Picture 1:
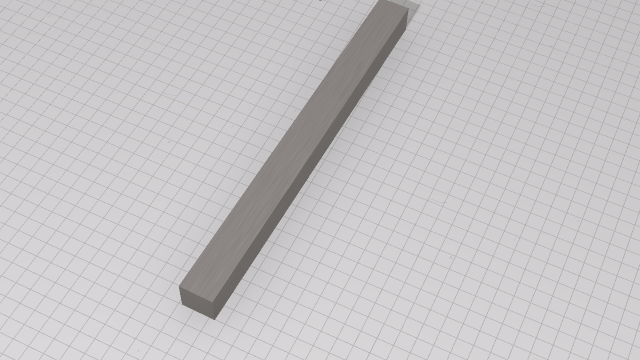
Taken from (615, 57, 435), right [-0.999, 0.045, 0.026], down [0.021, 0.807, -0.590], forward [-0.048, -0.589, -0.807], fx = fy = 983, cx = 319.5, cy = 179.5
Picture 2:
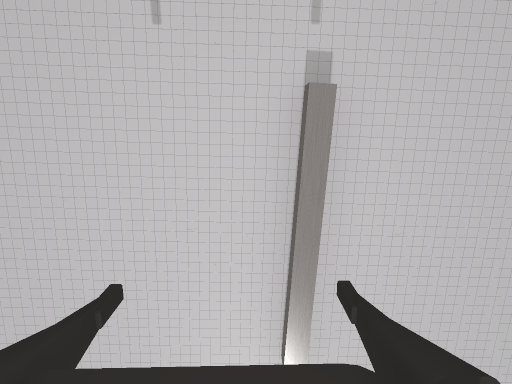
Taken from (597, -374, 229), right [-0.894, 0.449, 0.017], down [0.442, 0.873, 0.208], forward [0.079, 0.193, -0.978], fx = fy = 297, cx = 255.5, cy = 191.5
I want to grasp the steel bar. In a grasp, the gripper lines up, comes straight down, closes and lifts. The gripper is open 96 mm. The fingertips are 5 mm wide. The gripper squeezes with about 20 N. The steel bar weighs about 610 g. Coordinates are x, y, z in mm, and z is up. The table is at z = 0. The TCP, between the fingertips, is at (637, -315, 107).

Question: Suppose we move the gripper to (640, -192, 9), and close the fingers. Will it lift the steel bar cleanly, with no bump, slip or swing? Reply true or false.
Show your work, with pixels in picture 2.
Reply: Open fingertips: (246, 347) and (358, 345)
Their height above the table: 9 mm
Way in: clear.
The fingers overlap it by 9 mm from their tips.
Width at the pads: 18 mm
Once gripped, the pads press on it head-on.
Weight: about 610 g
Center of mass: (305, 238), 98 mm horizontally from the middle of where it's gripped
That's more twist than the pads can resist.
Answer: false
